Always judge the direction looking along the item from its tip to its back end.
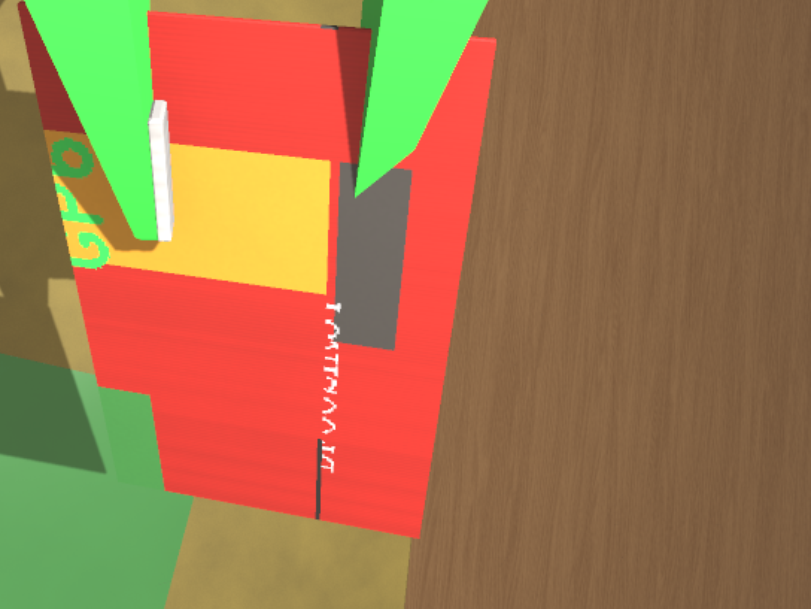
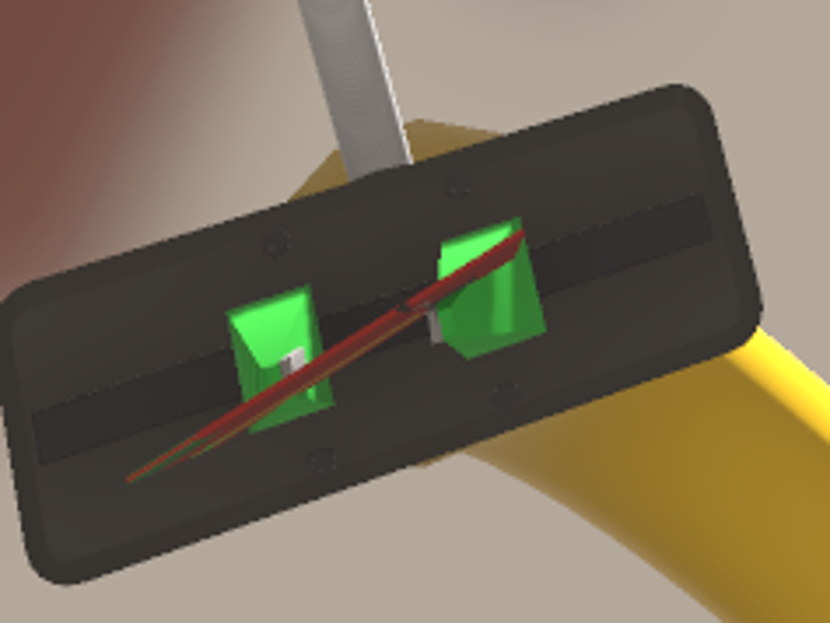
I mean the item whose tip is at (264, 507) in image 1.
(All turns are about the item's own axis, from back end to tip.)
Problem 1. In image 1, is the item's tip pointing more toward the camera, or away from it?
away
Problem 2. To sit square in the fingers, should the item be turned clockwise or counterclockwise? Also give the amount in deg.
clockwise, 15°
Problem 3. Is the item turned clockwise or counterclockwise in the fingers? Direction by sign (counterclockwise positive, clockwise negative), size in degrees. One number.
15
